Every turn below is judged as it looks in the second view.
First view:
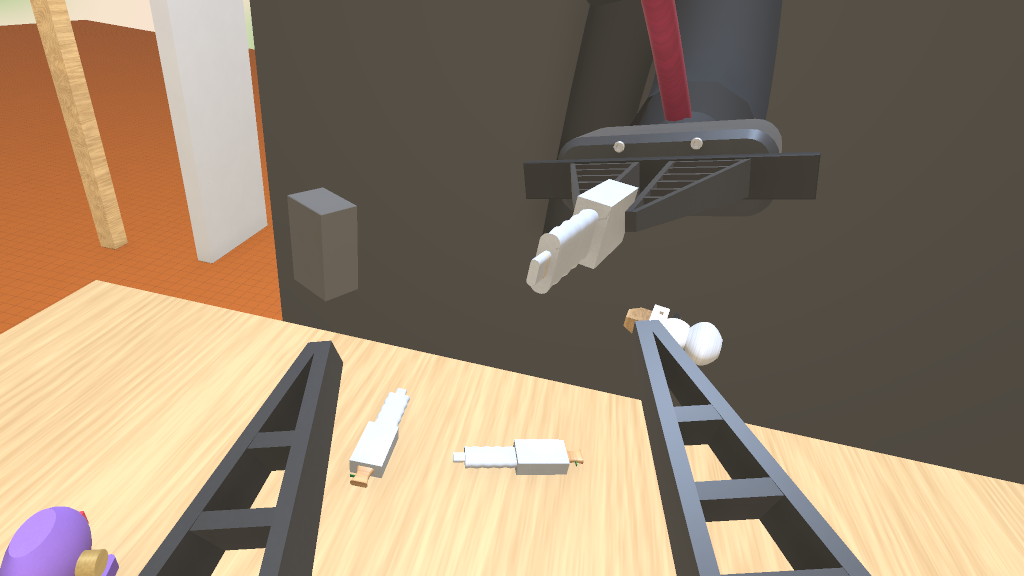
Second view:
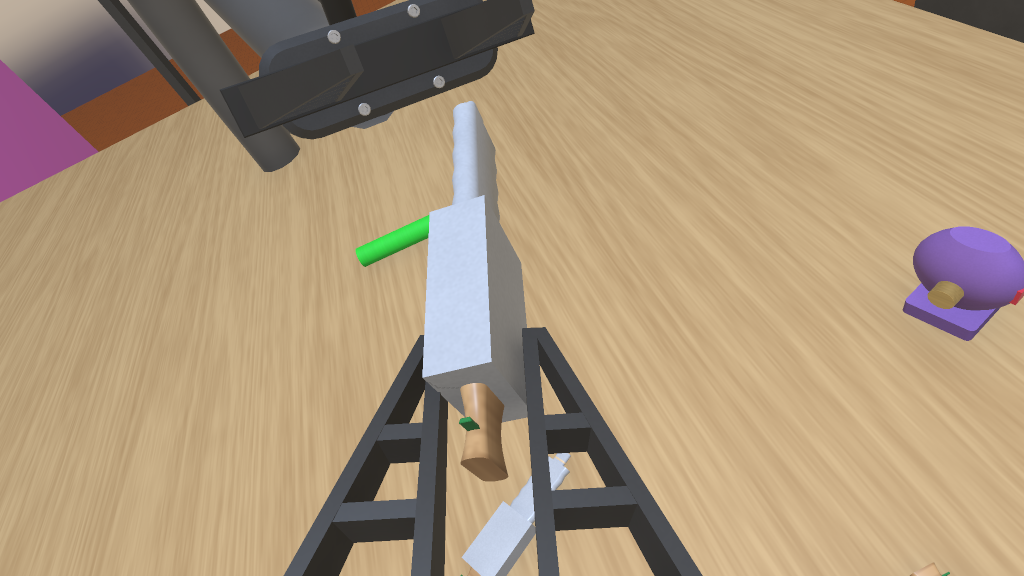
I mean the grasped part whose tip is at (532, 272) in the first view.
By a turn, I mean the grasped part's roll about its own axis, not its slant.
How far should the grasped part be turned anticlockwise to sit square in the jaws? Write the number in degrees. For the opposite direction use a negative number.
-17
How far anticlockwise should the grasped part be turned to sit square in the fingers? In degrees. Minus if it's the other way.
-17
